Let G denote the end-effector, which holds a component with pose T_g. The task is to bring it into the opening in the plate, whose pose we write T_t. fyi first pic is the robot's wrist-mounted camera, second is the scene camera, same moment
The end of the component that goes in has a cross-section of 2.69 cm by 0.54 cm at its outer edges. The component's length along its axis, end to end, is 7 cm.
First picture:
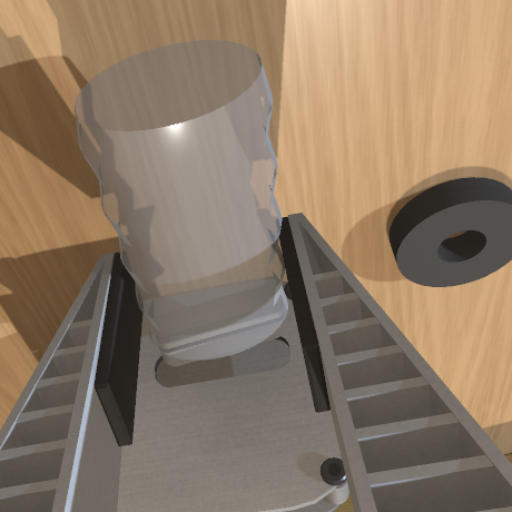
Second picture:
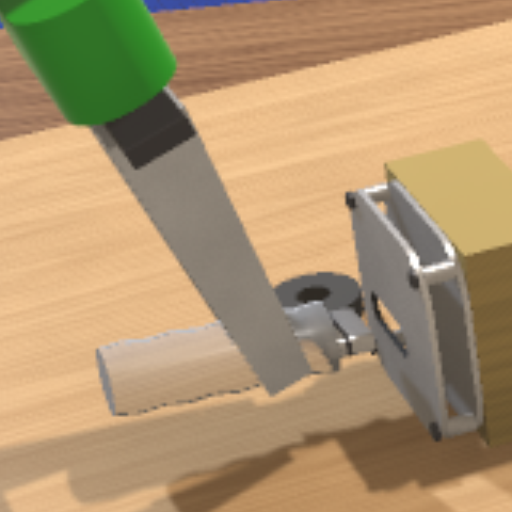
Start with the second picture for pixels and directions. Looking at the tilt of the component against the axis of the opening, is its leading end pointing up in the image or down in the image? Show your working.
Leading end at (363, 328)
50 mm back along its center line: (181, 366)
If it were straight, that would be at (184, 376)
The difference has a component of 10.9 px up in the image
At about 3.76 px/mm, that's 10.9 / 3.76 = 2.9 mm
Its back end leans asin(2.9 / 50) = 3° that way, so its leading end points down in the image
Answer: Down
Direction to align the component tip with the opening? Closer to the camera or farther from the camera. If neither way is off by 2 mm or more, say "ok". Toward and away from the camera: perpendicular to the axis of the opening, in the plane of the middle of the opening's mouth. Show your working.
The second picture: leading end at (363, 328), opening at (389, 324)
The first picture: leading end at (223, 342), opening at (221, 360)
Let g be the gap along the axis, d the offset away from the second picture's camera, and s the offset downward in the second picture
s ≈ -0.7 mm
In the second picture it looks 7.1 mm out along the axis: 0.98 g + 0.22 d = 7.1
In the first picture it looks 1.6 mm across the axis (right is positive): 0.94 d - 0.34 s = 1.6
Solving: g = 6.9 mm, d = 1.4 mm
Answer: ok
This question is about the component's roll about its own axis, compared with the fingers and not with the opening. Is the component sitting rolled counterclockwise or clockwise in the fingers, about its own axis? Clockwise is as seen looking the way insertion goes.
Counterclockwise
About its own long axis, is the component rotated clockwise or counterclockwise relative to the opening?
Counterclockwise
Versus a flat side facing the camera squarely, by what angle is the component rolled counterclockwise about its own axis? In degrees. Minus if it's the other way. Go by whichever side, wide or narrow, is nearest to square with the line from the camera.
-19
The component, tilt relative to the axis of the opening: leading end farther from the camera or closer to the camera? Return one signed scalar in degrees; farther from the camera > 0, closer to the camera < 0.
-1
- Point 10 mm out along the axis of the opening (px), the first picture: (214, 336)
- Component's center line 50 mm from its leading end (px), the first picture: (189, 183)
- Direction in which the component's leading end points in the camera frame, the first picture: [0.16, 0.58, 0.80]
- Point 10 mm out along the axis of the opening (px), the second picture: (354, 333)
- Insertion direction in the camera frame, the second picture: [0.92, -0.26, 0.30]
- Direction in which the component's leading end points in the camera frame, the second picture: [0.94, -0.20, 0.28]
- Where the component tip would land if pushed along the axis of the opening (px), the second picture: (387, 322)
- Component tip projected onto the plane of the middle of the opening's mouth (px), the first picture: (228, 359)
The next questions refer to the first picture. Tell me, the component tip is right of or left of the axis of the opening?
Right
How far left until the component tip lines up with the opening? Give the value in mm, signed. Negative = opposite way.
1.6
